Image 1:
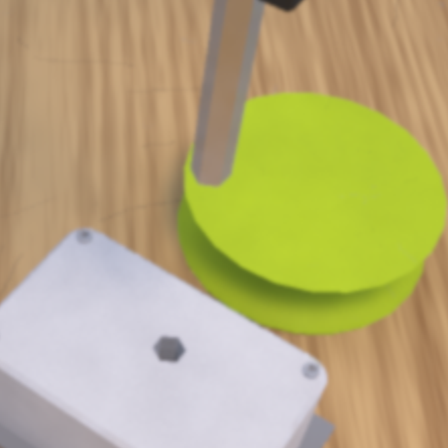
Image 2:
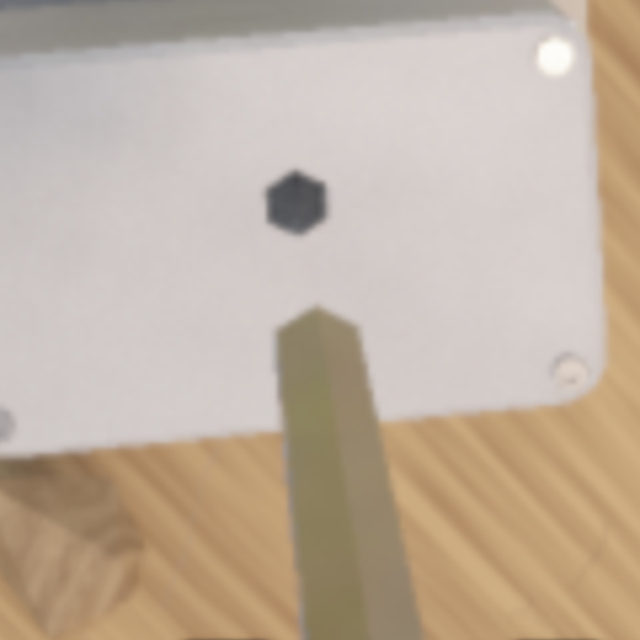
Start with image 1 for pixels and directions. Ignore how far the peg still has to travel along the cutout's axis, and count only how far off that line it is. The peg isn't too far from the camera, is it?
Yes, it is.
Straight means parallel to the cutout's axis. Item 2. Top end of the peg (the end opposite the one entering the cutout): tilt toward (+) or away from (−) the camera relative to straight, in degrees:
3°
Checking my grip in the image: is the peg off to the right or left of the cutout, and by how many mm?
Right, 2.7 mm
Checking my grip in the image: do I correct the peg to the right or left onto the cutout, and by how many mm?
Left, 2.7 mm
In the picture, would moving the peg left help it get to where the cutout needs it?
Yes
